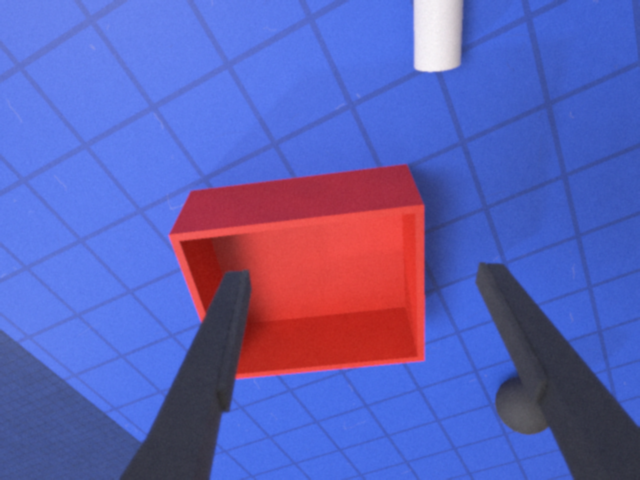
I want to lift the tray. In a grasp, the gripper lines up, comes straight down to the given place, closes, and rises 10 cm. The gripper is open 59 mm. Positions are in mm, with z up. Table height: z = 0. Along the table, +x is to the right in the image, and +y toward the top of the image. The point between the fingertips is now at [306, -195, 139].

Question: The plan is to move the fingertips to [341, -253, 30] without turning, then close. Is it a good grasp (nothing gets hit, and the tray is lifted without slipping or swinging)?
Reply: Yes.

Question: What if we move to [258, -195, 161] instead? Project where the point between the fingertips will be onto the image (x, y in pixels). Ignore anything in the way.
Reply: [154, 337]

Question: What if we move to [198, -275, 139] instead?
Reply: [47, 454]

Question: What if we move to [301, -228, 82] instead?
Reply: [333, 253]

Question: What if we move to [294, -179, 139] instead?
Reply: [318, 223]

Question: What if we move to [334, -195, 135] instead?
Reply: [466, 265]

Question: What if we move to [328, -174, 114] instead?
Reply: [437, 159]

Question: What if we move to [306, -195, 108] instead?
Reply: [354, 215]

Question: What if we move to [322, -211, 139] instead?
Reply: [418, 320]
